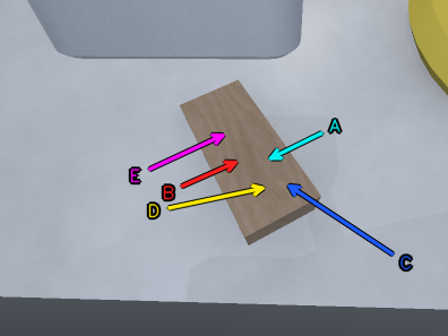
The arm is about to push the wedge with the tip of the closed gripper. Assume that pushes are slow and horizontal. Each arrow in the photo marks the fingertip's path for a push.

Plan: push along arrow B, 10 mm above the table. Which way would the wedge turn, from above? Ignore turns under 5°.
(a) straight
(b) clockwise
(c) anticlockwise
b
